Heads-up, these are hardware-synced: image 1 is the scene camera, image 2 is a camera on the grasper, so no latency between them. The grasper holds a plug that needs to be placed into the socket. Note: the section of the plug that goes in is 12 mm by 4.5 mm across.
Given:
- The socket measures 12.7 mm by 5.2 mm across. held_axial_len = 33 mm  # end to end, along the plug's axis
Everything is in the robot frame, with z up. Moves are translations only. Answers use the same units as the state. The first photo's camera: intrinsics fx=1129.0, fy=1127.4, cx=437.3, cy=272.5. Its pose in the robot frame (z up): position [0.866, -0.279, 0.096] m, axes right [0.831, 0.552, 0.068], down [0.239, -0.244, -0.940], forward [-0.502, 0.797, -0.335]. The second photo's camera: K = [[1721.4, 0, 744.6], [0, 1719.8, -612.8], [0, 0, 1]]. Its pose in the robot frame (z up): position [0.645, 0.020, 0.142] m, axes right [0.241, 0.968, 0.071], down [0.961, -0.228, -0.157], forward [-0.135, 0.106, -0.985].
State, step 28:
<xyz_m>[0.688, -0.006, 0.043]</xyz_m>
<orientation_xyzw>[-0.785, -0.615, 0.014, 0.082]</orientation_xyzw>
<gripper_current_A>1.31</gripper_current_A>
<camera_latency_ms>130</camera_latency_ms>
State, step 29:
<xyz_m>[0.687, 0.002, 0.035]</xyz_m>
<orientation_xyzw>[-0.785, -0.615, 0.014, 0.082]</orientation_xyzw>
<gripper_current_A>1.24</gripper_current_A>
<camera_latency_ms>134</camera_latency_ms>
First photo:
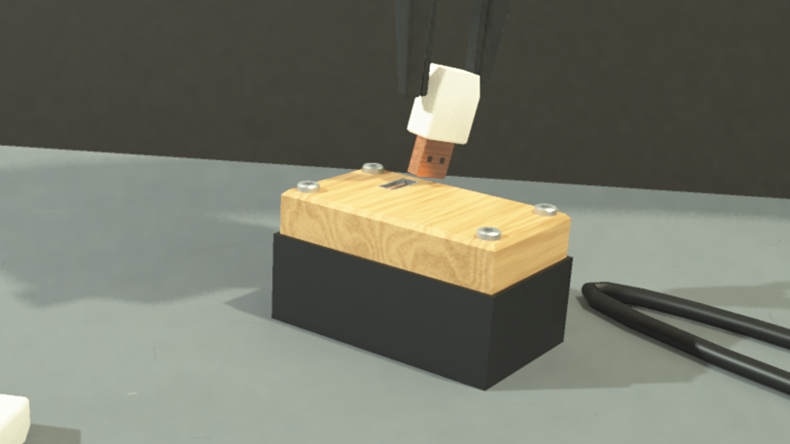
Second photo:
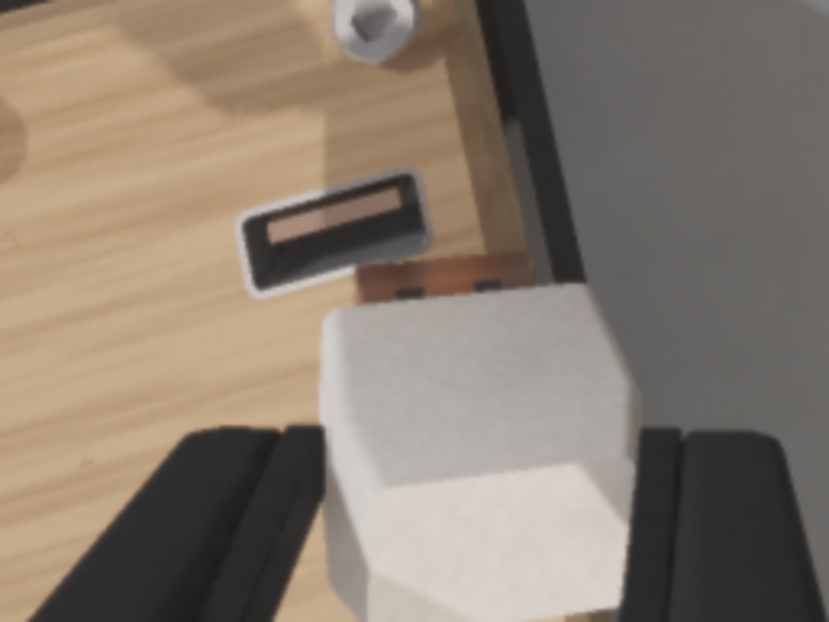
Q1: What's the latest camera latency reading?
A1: 134 ms
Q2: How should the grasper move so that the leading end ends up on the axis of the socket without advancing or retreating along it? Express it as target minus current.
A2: [-0.005, -0.007, 0.000]
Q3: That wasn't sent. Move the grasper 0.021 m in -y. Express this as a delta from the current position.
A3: [0.000, -0.021, 0.000]
